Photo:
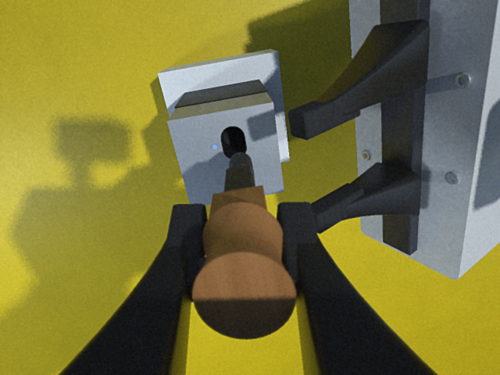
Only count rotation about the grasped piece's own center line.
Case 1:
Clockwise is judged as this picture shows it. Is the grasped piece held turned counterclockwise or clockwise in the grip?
counterclockwise
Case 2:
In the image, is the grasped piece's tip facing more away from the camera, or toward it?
away
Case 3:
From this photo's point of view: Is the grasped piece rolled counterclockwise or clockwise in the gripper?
counterclockwise
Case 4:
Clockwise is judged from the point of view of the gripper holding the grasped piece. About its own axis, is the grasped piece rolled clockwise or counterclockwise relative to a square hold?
counterclockwise
